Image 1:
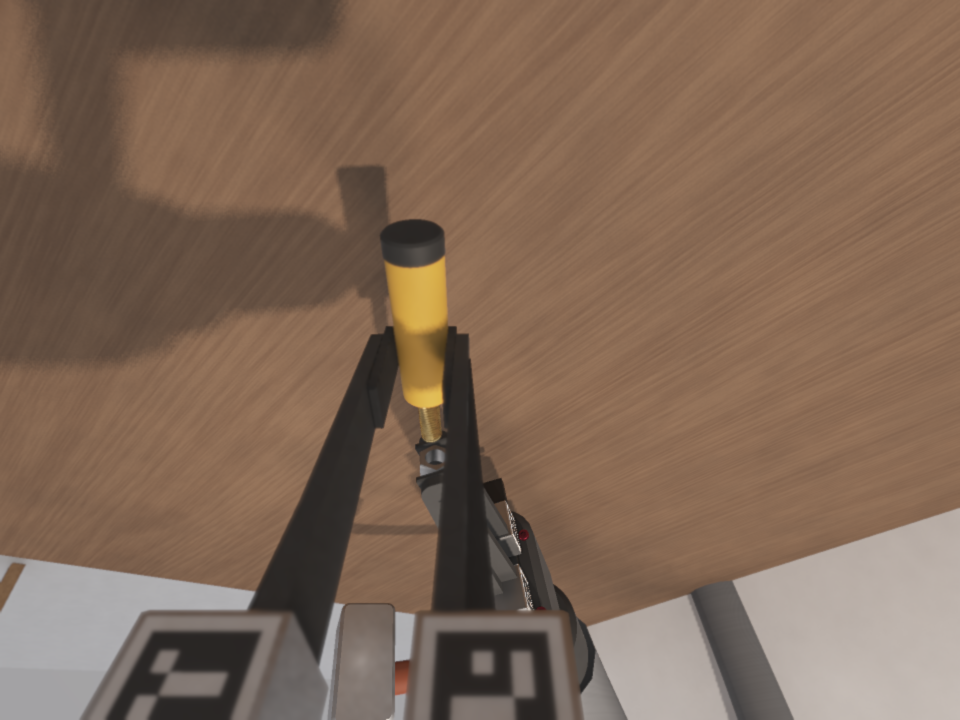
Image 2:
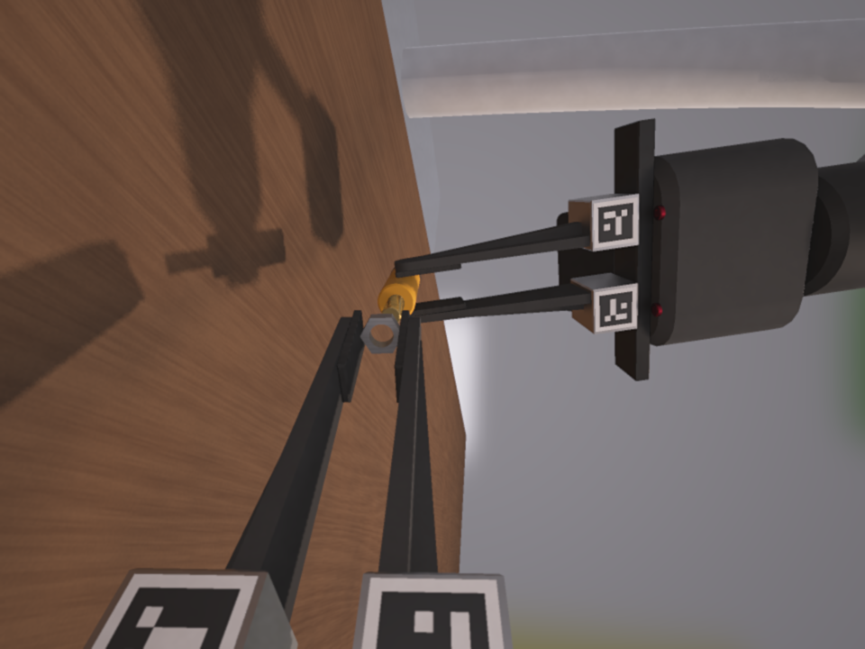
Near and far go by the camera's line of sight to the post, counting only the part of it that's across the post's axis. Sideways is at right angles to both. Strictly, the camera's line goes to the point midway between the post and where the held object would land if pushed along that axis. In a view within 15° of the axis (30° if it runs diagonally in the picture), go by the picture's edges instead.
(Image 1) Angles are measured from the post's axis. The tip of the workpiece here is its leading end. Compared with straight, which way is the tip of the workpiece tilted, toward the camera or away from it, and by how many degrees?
Away from the camera, 4°
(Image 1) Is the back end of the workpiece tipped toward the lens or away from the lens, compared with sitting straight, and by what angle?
Toward the lens, 4°
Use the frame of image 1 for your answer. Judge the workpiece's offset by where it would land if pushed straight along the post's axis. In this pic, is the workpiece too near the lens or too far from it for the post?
Too far
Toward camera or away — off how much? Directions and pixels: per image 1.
1 mm away from the camera.
